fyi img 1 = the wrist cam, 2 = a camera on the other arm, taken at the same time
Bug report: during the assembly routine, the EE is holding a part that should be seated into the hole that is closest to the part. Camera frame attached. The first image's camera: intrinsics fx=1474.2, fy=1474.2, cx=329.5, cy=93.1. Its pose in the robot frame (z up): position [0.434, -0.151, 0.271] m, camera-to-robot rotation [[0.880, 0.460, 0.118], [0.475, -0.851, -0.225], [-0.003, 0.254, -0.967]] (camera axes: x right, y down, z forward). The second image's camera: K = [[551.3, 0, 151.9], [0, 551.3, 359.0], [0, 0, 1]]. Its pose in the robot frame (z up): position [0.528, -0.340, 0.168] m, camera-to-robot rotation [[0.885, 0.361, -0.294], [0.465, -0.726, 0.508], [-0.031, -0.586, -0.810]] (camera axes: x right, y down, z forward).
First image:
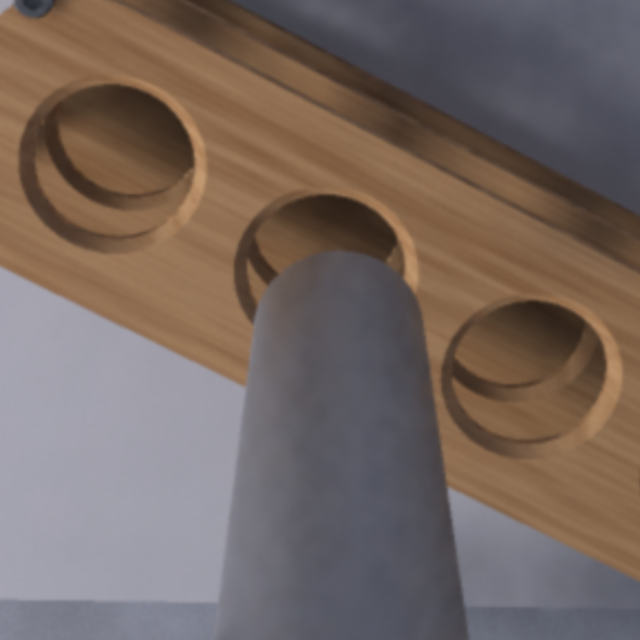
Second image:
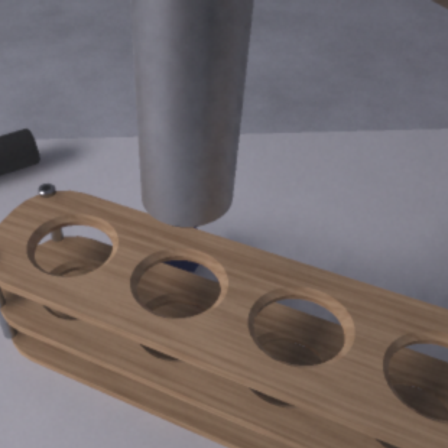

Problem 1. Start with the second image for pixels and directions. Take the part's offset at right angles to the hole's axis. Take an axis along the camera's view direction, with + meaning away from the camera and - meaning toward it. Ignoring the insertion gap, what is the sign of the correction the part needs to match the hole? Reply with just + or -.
-
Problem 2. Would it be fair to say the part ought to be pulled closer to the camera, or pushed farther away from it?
pulled
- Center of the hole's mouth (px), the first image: [325, 273]
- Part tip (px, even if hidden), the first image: [338, 324]
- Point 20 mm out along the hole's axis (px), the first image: [325, 322]
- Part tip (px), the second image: [186, 202]
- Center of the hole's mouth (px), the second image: [178, 281]
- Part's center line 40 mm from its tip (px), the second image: [190, 50]
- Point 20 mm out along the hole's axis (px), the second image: [179, 232]
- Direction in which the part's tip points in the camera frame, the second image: [0.03, 0.59, 0.81]
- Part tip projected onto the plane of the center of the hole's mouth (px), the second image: [185, 274]
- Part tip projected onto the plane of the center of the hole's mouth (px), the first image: [338, 256]
